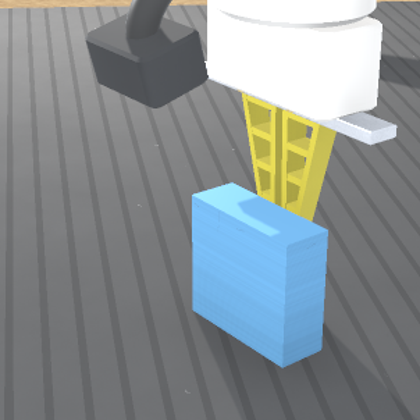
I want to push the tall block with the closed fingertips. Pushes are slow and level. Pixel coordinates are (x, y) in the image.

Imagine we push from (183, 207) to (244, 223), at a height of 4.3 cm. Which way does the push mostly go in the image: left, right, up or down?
right

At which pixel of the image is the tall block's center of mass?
(256, 272)

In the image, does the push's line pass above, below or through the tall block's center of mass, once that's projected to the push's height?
Above it

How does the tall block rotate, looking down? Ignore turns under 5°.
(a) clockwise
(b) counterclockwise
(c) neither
a
